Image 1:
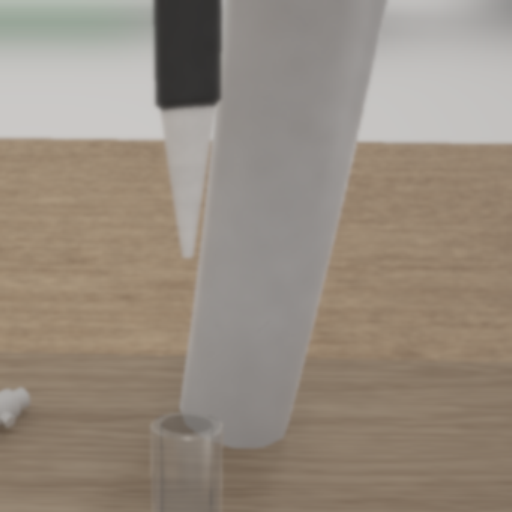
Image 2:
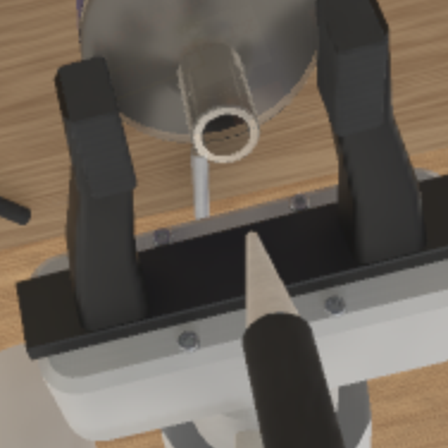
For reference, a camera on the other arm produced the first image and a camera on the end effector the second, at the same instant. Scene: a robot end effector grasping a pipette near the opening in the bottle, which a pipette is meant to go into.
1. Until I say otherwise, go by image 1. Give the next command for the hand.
It's lined up and straight, so slide it straight in.
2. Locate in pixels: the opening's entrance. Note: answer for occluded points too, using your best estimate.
(186, 424)
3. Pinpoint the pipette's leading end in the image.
(187, 256)
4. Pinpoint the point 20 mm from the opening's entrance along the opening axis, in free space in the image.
(186, 298)
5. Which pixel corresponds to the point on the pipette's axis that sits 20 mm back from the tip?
(187, 109)
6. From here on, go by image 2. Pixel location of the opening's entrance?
(225, 135)
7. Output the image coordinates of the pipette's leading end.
(251, 235)
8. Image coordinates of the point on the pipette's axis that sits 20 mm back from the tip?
(275, 333)
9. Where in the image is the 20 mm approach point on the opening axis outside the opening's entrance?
(244, 210)
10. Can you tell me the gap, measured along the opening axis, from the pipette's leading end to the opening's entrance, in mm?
26.1
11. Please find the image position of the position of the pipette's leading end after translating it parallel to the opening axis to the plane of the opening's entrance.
(226, 135)
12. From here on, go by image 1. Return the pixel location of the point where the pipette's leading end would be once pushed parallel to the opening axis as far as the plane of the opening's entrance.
(187, 424)
